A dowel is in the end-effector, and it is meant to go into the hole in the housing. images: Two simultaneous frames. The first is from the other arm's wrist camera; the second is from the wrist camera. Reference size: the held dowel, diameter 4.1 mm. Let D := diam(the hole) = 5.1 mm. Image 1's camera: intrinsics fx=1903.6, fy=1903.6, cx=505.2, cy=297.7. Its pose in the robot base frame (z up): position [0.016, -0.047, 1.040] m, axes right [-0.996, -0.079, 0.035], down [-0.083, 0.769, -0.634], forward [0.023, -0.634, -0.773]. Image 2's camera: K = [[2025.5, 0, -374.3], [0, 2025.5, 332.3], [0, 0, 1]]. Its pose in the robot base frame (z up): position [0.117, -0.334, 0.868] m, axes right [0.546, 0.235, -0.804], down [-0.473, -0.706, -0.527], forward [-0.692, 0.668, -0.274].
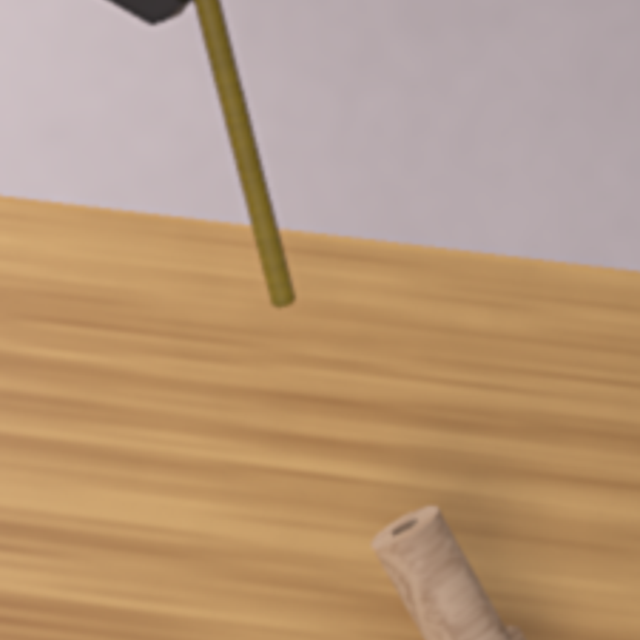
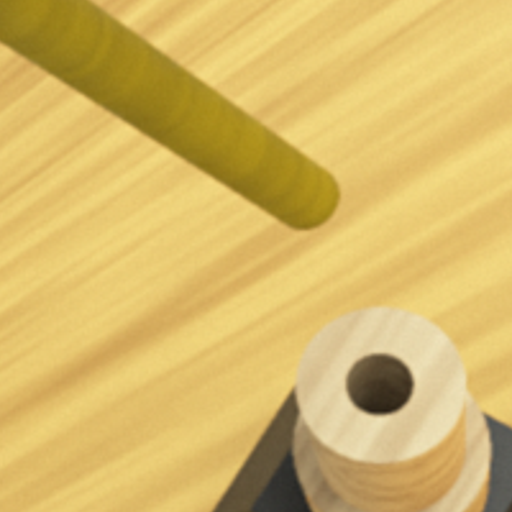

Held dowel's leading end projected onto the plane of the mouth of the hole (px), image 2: (346, 362)
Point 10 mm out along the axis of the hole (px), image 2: (374, 354)
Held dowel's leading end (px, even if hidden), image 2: (310, 200)
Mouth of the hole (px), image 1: (404, 527)
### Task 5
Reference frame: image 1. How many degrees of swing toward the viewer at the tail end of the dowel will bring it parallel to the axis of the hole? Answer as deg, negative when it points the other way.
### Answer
-10
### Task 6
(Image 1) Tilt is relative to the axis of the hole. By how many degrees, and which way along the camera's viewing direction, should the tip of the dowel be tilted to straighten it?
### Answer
10° toward the camera
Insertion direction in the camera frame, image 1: [0.47, 0.86, 0.18]
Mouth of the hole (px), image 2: (379, 384)
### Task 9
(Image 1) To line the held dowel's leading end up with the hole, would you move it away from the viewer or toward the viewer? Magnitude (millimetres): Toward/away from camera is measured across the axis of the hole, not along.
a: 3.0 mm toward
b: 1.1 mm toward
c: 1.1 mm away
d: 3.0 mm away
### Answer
d
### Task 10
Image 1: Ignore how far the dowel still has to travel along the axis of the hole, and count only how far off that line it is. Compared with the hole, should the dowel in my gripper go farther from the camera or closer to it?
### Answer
It should go farther from the camera.
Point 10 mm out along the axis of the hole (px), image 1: (375, 475)
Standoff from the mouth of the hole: 42.3 mm
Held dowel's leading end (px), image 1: (284, 304)
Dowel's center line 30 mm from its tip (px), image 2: (80, 44)
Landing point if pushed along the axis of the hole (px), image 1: (411, 528)
